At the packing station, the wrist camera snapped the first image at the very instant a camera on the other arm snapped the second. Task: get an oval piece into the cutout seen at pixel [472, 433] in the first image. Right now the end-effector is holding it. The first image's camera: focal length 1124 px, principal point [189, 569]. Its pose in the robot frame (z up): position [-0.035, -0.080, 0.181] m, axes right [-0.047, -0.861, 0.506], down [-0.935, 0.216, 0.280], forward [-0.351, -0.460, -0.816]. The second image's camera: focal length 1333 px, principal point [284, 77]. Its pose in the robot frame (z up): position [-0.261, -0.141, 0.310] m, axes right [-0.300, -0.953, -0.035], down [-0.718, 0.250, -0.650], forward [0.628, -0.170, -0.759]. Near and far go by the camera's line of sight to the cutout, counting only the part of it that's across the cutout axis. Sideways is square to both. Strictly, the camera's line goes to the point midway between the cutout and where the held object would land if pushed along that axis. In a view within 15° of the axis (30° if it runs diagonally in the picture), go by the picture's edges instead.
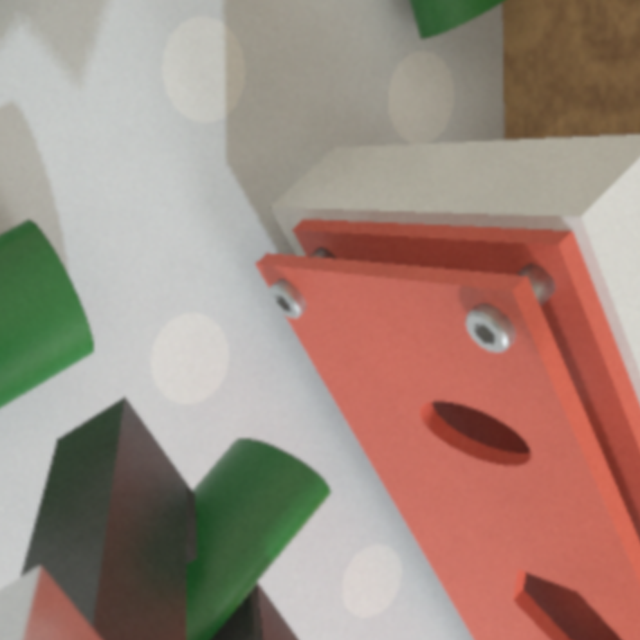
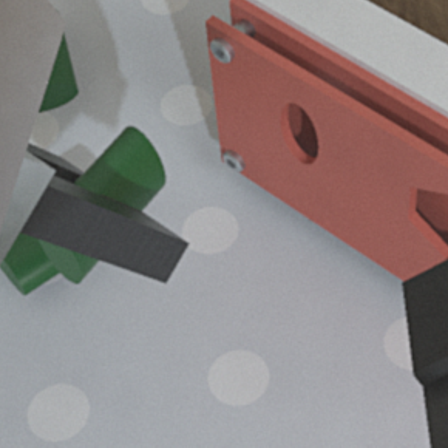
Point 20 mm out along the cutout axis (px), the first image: [380, 528]

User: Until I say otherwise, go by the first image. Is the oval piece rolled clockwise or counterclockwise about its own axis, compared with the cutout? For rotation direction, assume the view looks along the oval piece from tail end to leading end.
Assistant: Counterclockwise
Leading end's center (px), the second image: [144, 157]

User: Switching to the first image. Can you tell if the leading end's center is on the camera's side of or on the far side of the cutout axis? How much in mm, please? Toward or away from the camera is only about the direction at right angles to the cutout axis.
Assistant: Camera's side, 15.9 mm

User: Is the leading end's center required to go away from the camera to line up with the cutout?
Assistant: Yes
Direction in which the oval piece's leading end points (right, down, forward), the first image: [0.64, -0.76, 0.14]
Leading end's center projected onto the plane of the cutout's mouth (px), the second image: [229, 80]

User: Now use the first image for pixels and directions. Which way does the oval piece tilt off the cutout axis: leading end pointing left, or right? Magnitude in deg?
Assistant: Left, 4.8°

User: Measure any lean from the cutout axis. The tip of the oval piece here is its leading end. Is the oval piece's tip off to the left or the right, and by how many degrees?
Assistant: The left, 4.8°

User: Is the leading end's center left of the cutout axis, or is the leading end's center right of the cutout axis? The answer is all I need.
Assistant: Left

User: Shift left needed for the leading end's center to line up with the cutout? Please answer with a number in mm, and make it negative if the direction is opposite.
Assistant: -15.1
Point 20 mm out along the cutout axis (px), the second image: [243, 188]
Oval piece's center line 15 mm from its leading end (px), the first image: [203, 558]
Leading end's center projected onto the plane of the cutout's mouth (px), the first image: [432, 317]

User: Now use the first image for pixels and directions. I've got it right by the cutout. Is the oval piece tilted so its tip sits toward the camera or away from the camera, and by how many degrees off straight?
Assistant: Tip toward the camera, 3.7°

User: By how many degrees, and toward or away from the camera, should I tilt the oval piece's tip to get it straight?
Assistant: 3.7 degrees, away from the camera.
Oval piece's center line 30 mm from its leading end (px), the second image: [61, 251]

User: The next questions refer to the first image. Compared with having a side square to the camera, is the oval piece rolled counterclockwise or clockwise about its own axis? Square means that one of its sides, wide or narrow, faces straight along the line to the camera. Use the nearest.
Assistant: Clockwise
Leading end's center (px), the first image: [279, 468]
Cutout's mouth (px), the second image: [299, 134]
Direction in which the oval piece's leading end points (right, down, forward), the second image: [0.55, -0.65, 0.53]

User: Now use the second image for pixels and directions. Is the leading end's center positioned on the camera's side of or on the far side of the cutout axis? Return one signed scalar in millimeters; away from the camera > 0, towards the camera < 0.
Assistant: +7.3

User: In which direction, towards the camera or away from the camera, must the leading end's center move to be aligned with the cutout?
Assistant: Towards
